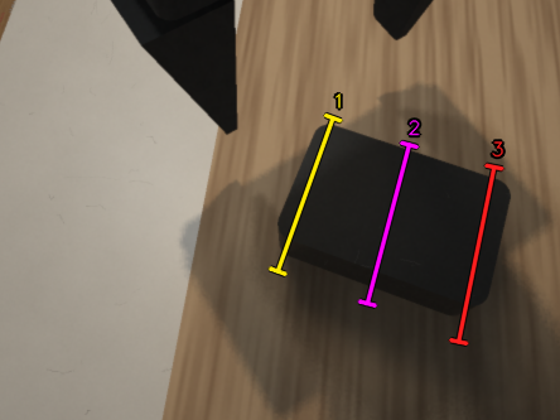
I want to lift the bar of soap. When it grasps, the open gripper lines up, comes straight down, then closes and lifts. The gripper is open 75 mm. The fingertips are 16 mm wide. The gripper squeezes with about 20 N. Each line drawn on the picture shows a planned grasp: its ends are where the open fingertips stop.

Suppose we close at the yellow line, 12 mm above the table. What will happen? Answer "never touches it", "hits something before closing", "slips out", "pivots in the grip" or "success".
success
